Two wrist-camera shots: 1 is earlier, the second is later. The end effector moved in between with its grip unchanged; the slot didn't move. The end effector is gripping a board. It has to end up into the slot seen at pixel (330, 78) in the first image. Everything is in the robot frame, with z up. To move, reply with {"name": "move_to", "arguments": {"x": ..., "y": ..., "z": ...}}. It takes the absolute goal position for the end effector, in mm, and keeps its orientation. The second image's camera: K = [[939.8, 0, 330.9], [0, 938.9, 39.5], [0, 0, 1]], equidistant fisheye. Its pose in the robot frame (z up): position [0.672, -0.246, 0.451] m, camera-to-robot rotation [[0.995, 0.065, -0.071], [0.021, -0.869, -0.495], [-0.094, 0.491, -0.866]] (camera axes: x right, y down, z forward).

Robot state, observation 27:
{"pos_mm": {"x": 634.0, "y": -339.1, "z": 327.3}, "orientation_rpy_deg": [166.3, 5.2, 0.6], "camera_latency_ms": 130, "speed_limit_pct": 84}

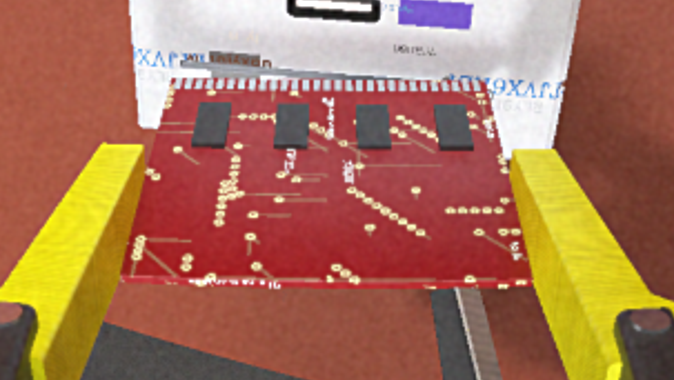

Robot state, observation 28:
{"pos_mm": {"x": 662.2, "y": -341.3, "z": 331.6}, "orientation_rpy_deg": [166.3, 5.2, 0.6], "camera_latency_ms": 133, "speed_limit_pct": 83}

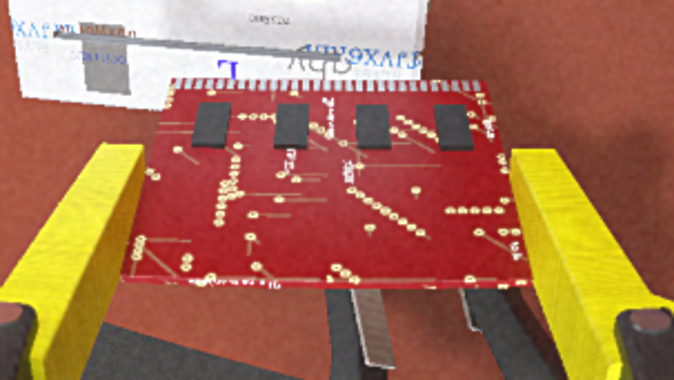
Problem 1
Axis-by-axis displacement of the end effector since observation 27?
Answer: {"x": 28.2, "y": -2.2, "z": 4.3}
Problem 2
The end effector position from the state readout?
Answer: {"x": 662.2, "y": -341.3, "z": 331.6}
